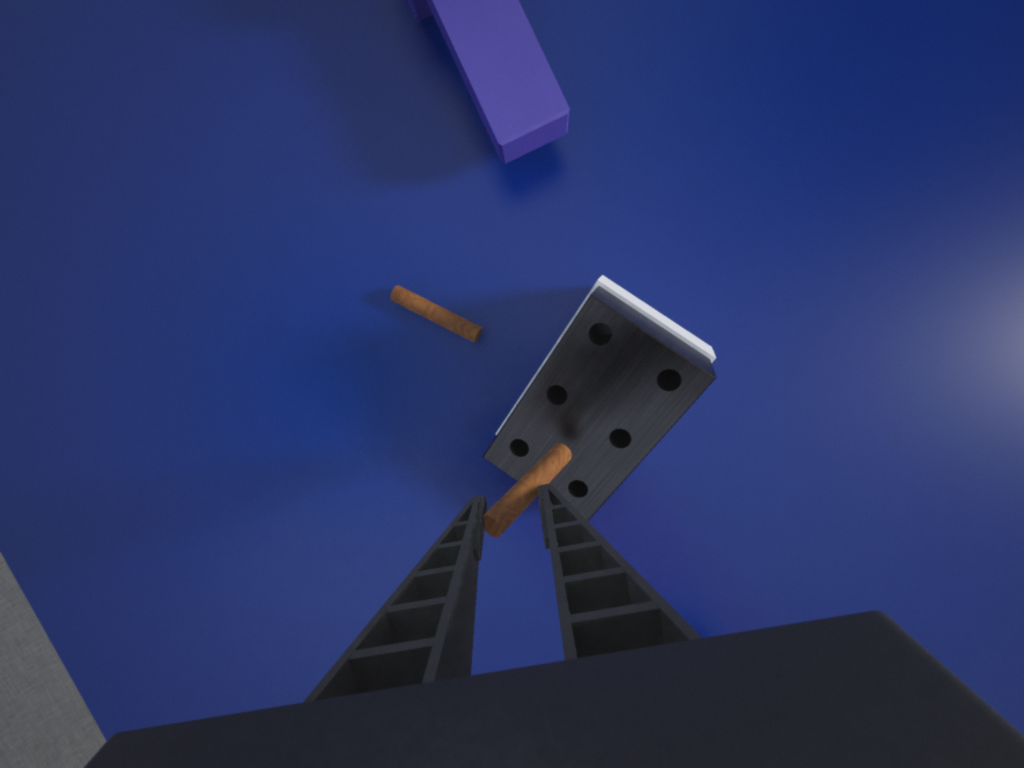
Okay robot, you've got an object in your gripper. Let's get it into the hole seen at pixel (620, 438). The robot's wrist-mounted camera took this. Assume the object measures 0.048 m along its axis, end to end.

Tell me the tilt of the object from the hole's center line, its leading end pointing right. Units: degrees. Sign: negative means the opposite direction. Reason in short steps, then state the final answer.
Leading end at x=562, y=452
30 mm back along its center line: x=521, y=494
If it were straight, that would be at x=545, y=492
The difference has a component of 23.4 px left
At about 2.85 px/mm, that's 23.4 / 2.85 = 8.2 mm
Its back end leans asin(8.2 / 30) = 16° that way, so its leading end points right
So: 16

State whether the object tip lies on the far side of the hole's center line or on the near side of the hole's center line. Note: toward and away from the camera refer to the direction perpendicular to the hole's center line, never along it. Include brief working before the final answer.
Leading end at x=562, y=452, hole at x=620, y=438
Gap along the axis ≈ 9.7 mm
Pushed straight in, it lands at x=566, y=442
Its miss has a component of 19.6 px to the far side
Scale that way ≈ 2.14 px/mm
Offset = 19.6 / 2.14 = 9.2 mm
So: far side

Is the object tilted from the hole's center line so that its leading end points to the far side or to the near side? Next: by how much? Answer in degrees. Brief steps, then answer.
Leading end at x=562, y=452
30 mm back along its center line: x=521, y=494
If it were straight, that would be at x=545, y=492
The difference has a component of 12.8 px to the far side
At about 2.37 px/mm, that's 12.8 / 2.37 = 5.4 mm
Its back end leans asin(5.4 / 30) = 10° that way, so its leading end points to the near side
So: near side, 10°

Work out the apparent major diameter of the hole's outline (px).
22 px

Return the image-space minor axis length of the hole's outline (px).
19 px

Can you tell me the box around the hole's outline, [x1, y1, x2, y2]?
[609, 428, 631, 448]

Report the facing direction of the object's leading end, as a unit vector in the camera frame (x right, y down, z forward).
[0.57, -0.39, 0.72]

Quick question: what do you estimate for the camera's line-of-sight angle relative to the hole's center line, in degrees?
26°

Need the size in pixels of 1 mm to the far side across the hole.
2.2

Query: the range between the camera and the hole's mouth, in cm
19.2 cm
